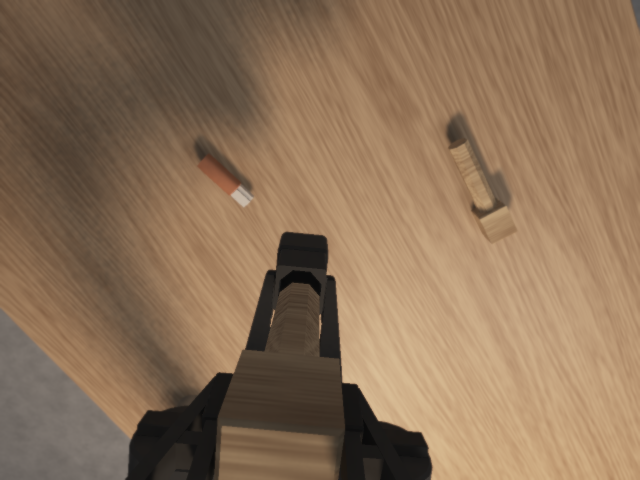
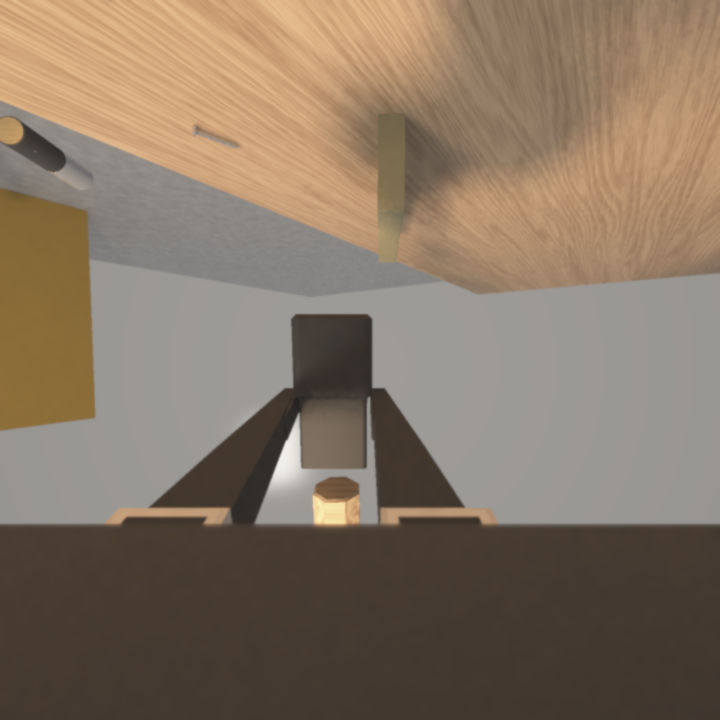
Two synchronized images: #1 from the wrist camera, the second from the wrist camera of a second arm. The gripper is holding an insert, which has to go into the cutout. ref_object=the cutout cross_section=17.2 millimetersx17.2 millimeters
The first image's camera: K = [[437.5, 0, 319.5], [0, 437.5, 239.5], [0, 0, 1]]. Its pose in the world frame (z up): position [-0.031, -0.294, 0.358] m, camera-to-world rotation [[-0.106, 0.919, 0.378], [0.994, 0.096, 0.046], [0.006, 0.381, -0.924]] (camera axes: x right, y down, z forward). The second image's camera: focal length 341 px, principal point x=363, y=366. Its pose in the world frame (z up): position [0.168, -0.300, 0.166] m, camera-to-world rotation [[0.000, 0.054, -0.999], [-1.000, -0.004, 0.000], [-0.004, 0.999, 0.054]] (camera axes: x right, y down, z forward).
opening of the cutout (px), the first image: x=299, y=290
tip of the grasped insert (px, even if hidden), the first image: x=298, y=301
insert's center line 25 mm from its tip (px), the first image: x=295, y=329
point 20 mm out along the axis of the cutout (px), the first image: x=297, y=312
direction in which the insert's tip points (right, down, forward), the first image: [0.00, -0.23, 0.97]
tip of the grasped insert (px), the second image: x=336, y=487
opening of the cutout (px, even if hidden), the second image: x=336, y=455
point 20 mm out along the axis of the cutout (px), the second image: x=336, y=510
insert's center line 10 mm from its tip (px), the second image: x=337, y=513
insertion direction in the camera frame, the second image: [0.00, -0.99, -0.15]
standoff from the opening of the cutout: 1.2 cm
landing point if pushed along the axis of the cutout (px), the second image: x=336, y=454
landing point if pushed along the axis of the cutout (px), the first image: x=299, y=289

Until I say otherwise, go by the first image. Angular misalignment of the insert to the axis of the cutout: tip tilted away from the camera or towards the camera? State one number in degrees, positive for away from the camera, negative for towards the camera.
3

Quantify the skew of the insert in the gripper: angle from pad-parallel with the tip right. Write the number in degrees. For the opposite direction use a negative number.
1

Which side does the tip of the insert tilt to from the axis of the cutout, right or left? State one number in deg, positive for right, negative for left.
1

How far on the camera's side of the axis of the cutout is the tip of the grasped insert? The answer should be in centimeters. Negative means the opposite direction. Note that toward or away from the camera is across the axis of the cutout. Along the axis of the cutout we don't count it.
0.0

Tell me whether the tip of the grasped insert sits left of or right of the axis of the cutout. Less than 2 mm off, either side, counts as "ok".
ok

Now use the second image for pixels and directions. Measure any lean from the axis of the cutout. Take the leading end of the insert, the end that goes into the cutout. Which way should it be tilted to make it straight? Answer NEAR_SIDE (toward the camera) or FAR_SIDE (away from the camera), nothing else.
FAR_SIDE

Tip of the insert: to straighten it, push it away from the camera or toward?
Away
